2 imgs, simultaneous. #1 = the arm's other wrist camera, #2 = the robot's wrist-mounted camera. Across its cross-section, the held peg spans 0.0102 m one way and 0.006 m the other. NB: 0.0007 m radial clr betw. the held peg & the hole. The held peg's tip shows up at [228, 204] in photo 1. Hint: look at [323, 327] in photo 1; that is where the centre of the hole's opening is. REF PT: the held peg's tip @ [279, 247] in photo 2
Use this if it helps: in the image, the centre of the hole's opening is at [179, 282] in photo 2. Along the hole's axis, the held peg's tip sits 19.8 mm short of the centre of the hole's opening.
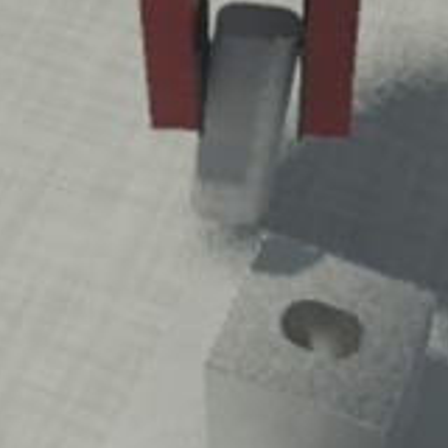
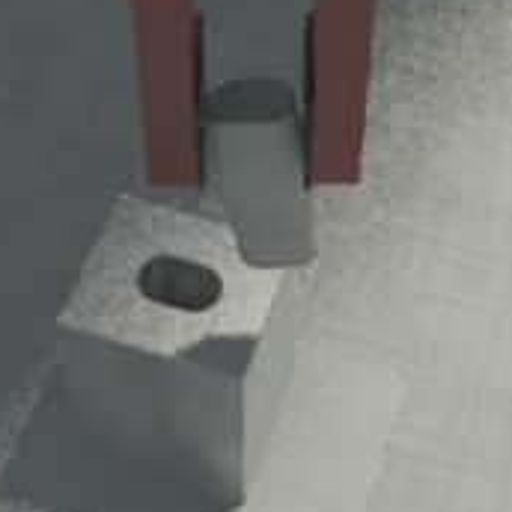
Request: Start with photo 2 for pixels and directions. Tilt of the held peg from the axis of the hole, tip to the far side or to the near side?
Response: Far side

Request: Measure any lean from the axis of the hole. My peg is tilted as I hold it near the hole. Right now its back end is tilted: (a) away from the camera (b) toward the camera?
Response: b

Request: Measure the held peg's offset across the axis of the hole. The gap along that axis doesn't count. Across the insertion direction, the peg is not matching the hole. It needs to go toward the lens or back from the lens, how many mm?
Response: Back from the lens, 7.3 mm.

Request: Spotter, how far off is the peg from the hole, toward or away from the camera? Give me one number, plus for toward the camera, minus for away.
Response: +7.3 mm

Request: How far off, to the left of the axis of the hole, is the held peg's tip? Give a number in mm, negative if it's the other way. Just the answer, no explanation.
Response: -12.9

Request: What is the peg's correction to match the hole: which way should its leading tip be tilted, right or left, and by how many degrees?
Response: Left, 6 degrees

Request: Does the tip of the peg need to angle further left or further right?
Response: Further left

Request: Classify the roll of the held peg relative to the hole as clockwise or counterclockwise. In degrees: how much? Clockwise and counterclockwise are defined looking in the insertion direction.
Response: Counterclockwise, 20 degrees

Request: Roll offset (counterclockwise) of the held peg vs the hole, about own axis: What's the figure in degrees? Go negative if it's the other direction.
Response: 20
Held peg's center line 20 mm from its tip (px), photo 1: [245, 105]
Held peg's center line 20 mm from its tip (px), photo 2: [262, 169]
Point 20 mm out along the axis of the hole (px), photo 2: [173, 201]
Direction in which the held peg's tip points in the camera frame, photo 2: [0.06, 0.55, 0.83]
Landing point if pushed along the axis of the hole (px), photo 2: [277, 327]
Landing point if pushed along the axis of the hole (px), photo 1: [230, 279]

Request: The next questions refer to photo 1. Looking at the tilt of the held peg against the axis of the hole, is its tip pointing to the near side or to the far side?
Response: Near side

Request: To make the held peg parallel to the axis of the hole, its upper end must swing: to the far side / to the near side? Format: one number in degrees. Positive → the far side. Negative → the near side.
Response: -5

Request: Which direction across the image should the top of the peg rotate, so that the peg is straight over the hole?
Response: Left

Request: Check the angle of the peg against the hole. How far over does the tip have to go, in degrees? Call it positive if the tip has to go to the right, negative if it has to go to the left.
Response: +6°
